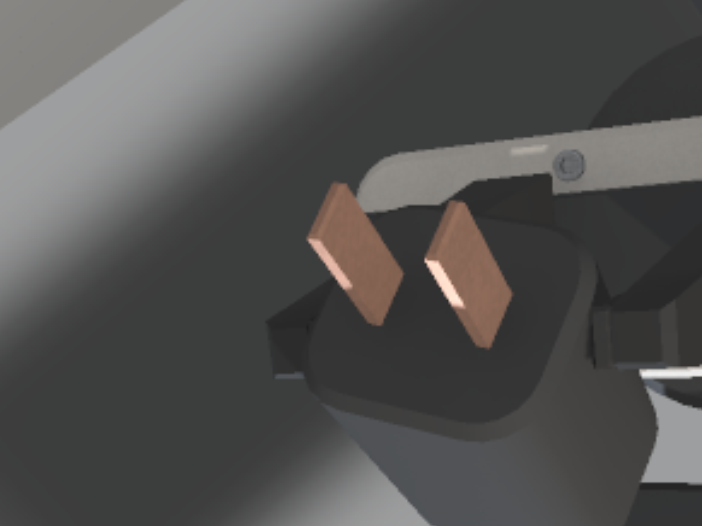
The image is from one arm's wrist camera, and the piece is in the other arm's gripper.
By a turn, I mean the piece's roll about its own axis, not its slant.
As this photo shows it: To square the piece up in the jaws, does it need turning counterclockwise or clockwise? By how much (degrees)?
Counterclockwise, 10.9°
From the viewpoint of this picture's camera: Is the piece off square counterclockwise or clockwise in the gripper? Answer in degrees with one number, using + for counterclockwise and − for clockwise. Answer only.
-10.9
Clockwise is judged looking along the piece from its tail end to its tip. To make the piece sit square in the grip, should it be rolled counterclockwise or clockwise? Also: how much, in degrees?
Clockwise, 10.9°
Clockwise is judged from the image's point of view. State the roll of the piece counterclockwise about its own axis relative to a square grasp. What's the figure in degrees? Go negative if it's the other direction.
-10.9
